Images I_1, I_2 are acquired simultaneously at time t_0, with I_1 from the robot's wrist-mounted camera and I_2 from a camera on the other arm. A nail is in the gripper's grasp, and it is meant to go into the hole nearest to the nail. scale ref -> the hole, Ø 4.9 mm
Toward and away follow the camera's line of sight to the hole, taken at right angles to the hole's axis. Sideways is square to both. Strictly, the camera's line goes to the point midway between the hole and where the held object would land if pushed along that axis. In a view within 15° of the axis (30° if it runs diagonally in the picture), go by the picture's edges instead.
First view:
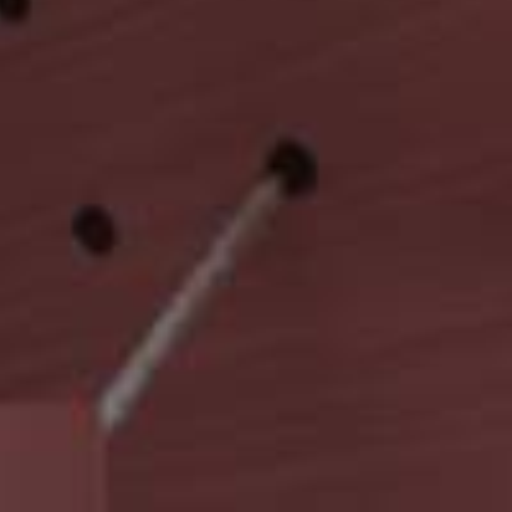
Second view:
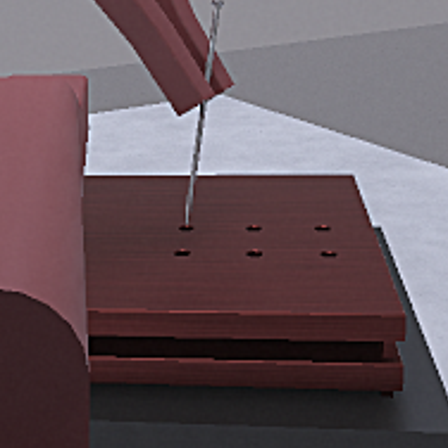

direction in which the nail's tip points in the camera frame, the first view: [0.48, -0.62, 0.62]
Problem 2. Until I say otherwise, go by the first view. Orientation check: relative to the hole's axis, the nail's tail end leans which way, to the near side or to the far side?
far side
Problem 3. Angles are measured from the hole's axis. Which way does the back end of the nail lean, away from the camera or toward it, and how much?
Away from the camera, 12 degrees.
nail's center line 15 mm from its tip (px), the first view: (198, 290)
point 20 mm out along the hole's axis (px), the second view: (184, 171)
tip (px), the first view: (282, 175)
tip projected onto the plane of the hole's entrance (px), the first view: (288, 172)
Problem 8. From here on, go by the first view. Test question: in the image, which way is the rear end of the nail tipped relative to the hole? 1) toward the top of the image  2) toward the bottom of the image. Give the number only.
2
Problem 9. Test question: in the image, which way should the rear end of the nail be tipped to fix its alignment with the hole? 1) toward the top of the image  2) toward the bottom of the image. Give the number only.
1
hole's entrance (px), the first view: (289, 170)
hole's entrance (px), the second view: (186, 228)
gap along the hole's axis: 0.11 cm
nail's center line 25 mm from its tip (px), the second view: (196, 151)
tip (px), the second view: (186, 224)
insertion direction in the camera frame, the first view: [0.55, -0.26, 0.80]
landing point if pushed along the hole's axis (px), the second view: (186, 227)
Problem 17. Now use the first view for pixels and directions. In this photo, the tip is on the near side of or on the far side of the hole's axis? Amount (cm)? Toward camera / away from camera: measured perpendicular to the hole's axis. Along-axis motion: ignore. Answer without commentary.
0.01 cm to the far side
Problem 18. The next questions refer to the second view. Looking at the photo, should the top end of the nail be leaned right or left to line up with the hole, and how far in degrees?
Left, 9°
